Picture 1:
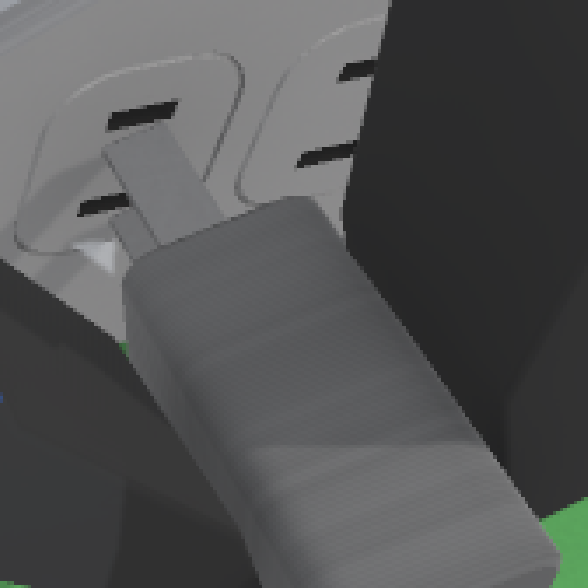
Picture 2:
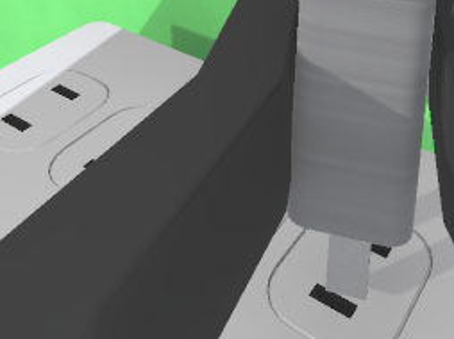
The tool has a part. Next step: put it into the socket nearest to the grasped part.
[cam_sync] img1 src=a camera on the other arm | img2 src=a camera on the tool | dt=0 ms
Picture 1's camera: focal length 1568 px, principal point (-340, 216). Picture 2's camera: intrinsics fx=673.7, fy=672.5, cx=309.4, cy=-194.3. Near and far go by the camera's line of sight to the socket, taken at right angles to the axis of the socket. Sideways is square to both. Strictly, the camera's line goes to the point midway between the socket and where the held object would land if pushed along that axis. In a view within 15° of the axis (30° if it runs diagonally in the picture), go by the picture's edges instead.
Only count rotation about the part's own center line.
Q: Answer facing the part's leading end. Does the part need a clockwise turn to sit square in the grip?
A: yes
